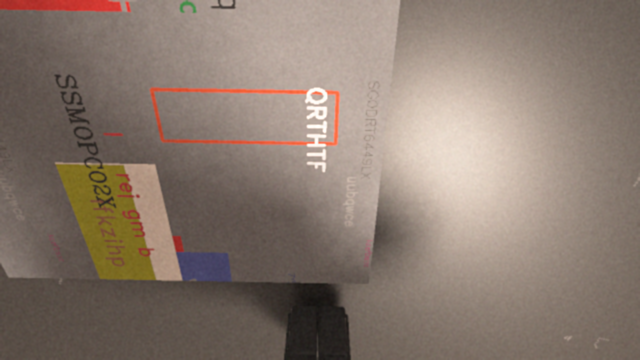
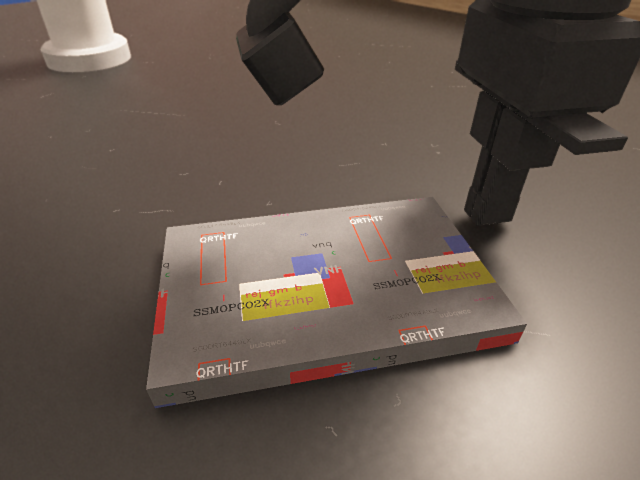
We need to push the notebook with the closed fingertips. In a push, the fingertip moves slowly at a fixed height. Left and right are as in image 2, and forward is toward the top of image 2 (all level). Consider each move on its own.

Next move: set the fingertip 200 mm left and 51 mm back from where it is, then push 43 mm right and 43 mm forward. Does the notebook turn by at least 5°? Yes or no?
Yes

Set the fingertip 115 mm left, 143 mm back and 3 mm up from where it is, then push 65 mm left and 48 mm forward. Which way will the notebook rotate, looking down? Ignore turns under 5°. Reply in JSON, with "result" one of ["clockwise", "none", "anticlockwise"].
{"result": "clockwise"}

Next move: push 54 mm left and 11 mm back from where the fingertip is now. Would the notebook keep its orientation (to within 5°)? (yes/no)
no

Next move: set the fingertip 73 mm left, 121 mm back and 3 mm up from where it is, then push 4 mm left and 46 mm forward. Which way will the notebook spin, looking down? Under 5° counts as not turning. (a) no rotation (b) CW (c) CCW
c

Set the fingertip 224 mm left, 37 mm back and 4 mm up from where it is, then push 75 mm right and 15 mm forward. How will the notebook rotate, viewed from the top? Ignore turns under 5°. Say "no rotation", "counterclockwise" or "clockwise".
clockwise

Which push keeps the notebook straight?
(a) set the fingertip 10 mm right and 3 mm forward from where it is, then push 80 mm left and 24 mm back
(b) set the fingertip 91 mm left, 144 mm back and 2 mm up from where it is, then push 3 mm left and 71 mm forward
(b)

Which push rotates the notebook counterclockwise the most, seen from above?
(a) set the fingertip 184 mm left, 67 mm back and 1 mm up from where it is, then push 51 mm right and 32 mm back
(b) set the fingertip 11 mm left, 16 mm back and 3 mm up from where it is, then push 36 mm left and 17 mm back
(a)
